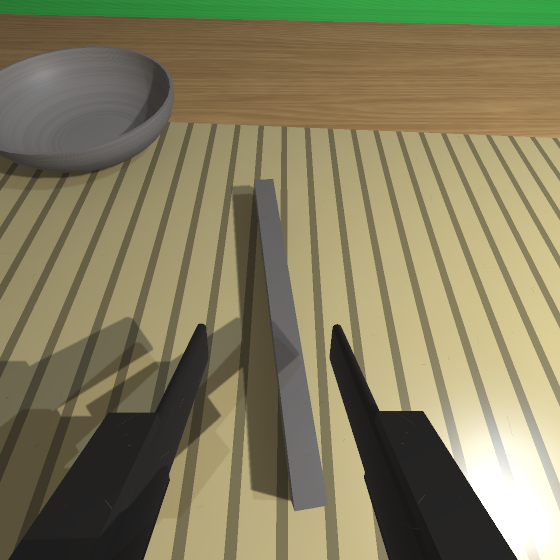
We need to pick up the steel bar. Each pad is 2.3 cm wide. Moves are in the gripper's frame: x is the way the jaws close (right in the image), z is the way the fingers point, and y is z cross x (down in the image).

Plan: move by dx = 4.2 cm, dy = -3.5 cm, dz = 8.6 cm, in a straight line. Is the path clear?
No

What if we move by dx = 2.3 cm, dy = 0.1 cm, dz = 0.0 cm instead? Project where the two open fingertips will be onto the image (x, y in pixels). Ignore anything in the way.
(252, 343) and (373, 344)

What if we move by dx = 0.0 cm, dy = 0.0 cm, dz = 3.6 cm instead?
(219, 310) and (319, 310)

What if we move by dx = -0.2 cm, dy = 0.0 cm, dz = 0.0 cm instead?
(204, 341) and (326, 341)

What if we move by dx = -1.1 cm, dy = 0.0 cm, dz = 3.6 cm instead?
(202, 309) and (302, 310)
